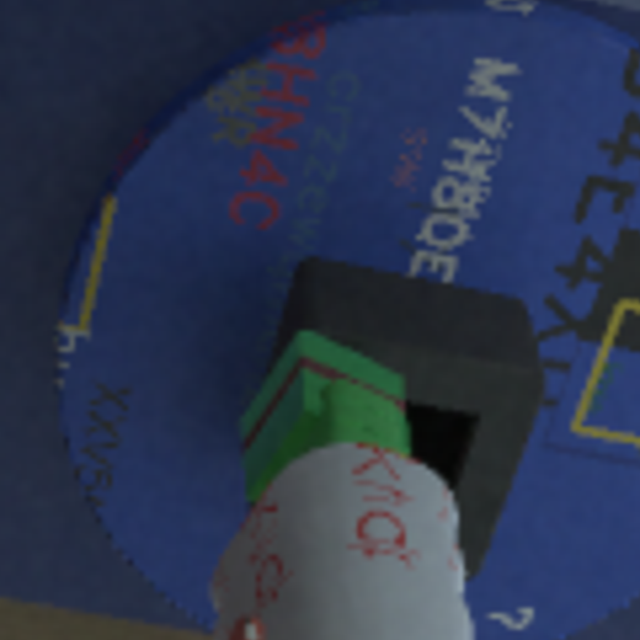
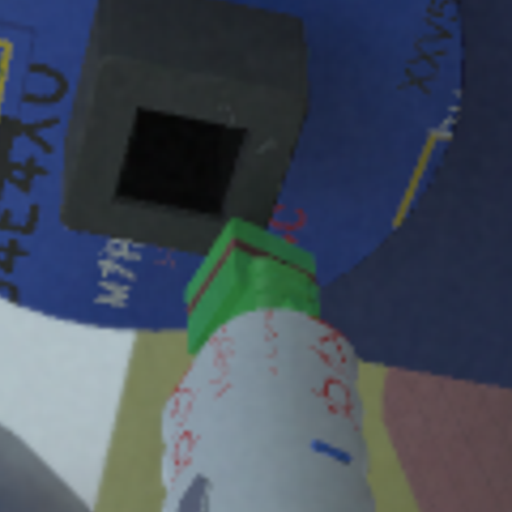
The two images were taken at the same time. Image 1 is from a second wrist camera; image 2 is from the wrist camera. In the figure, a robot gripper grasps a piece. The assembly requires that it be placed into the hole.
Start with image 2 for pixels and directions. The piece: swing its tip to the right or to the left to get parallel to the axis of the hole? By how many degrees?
1° right

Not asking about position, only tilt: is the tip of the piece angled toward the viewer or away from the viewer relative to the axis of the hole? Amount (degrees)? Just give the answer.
5° away

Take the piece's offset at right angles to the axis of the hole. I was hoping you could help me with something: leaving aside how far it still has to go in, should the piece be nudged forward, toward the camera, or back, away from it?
forward

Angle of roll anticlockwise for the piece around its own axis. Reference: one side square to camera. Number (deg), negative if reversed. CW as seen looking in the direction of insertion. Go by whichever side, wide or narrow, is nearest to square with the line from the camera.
-34

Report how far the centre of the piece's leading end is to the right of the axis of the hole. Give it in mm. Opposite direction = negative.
6.4

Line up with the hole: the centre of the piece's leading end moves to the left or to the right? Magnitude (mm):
6.4 mm left

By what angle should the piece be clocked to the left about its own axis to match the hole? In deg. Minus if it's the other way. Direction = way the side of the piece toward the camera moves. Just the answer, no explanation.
15
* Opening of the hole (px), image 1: x=396, y=462
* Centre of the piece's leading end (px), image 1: x=318, y=365
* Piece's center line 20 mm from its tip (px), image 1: x=330, y=519
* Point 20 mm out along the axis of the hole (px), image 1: x=419, y=597
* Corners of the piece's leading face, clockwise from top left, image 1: x=308, y=330, x=359, y=354, x=329, y=399, x=278, y=376
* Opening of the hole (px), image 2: x=181, y=166
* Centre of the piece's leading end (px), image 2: x=247, y=246
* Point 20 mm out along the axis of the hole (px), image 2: x=180, y=305
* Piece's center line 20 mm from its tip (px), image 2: x=256, y=369
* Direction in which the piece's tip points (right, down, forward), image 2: [0.00, -0.75, 0.67]
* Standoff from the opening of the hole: 0.4 mm
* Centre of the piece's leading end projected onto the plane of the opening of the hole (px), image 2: x=247, y=243
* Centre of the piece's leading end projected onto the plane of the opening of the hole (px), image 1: x=318, y=362

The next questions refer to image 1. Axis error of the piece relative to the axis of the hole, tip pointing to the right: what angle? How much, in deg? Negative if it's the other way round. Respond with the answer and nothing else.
2

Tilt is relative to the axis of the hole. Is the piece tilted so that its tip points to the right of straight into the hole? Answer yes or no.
yes
